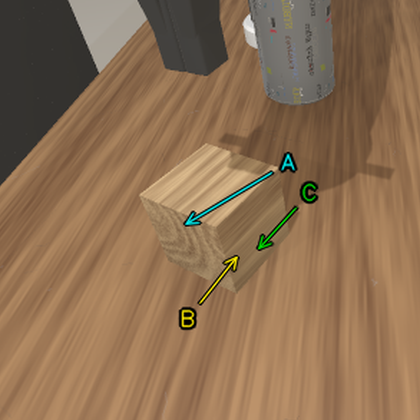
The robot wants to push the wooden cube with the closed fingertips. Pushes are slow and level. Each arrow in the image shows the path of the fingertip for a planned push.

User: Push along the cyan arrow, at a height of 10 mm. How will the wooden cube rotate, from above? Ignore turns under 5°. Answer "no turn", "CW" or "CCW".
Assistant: CCW
